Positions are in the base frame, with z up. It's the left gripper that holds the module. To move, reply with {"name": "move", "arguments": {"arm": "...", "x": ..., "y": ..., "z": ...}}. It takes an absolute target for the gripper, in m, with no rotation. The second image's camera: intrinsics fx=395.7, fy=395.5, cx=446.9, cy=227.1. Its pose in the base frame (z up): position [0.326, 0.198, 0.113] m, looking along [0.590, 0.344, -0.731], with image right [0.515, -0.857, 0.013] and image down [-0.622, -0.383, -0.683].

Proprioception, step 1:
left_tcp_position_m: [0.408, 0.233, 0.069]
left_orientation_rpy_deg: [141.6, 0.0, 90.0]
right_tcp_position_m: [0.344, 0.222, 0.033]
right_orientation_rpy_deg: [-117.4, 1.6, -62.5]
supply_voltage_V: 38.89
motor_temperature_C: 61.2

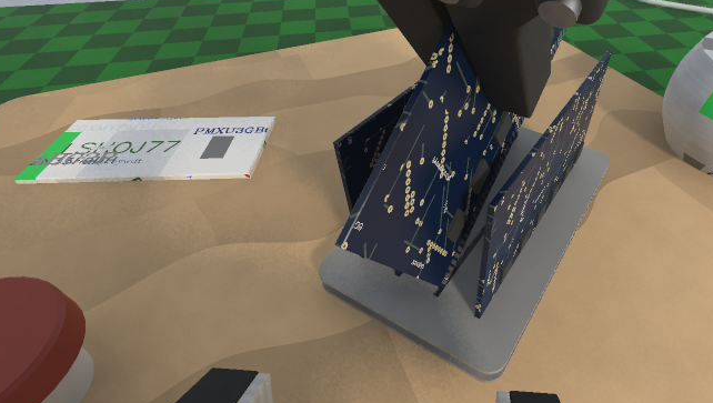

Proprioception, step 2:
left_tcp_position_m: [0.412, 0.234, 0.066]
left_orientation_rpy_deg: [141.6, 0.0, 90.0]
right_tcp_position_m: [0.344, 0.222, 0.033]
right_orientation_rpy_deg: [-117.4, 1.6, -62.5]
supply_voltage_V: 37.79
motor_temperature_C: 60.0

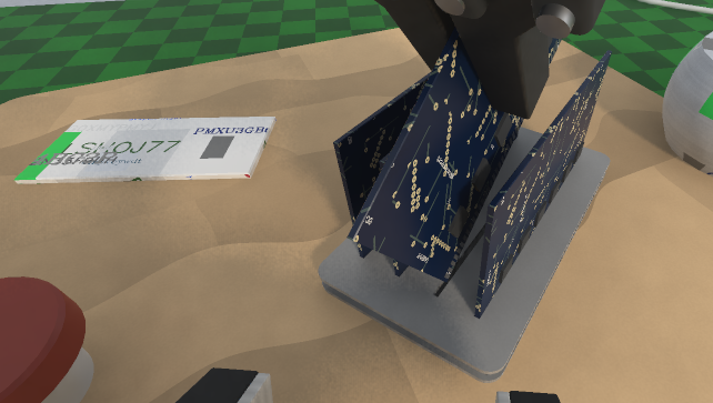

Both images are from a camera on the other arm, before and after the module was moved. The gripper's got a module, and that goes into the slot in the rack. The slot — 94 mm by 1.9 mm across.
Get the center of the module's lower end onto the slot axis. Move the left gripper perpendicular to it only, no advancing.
{"name": "move", "arguments": {"arm": "left", "x": 0.420, "y": 0.237, "z": 0.066}}
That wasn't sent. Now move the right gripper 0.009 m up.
{"name": "move", "arguments": {"arm": "right", "x": 0.344, "y": 0.222, "z": 0.042}}
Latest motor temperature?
60.0 C
